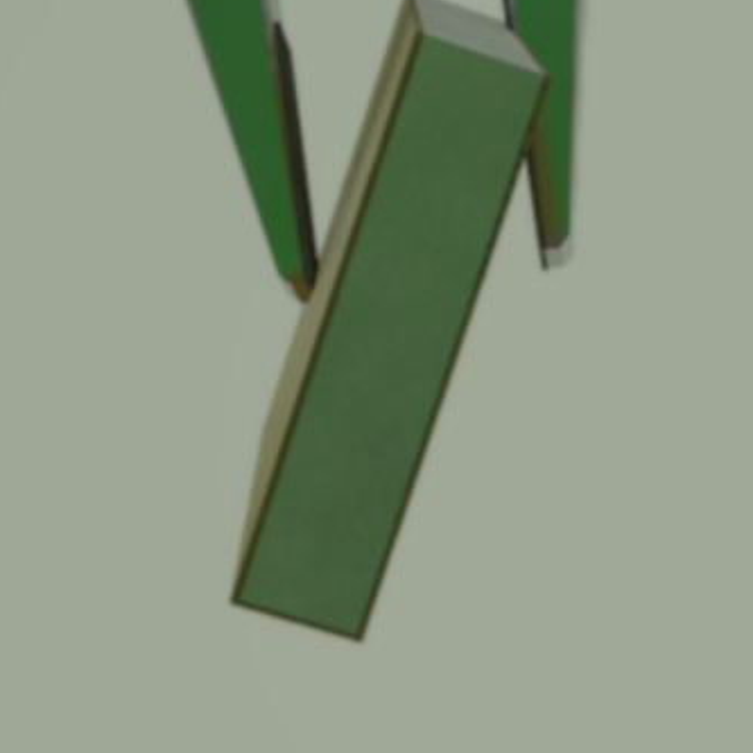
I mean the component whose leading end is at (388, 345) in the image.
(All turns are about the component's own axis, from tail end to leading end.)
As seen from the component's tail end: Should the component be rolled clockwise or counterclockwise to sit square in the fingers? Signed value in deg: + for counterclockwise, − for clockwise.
-27.1
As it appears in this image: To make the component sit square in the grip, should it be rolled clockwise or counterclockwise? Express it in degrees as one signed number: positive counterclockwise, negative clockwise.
+27.1
